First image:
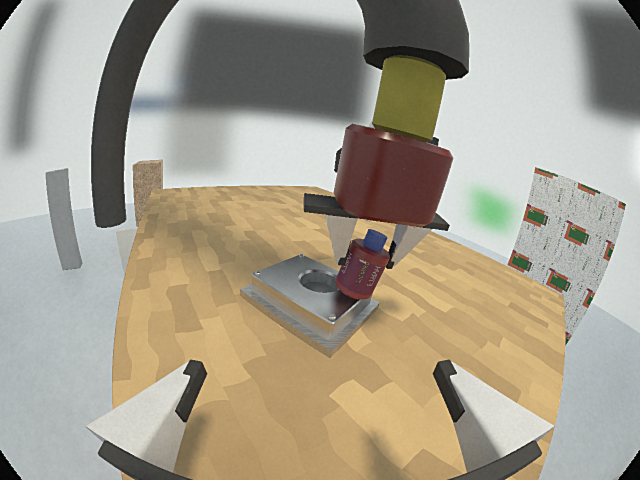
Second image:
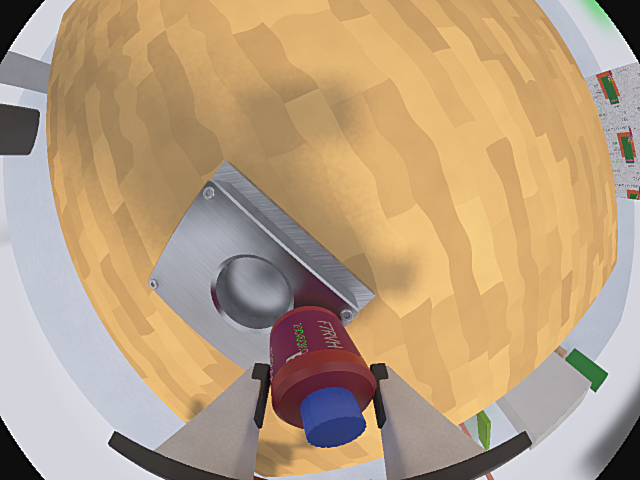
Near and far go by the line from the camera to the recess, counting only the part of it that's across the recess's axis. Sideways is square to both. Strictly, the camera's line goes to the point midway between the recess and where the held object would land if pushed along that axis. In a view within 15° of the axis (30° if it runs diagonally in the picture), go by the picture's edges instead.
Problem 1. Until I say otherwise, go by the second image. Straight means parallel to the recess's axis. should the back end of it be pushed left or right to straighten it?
left
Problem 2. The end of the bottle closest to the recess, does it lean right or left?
It leans left.
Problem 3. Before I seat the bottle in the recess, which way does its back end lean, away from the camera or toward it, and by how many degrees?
Toward the camera, by 5.5 degrees.
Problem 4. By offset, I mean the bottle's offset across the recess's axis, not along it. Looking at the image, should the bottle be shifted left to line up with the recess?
Yes
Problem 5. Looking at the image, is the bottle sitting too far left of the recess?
No
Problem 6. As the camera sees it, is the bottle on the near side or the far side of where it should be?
the far side
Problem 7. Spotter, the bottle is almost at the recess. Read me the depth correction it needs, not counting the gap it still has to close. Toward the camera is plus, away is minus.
+7.7 mm
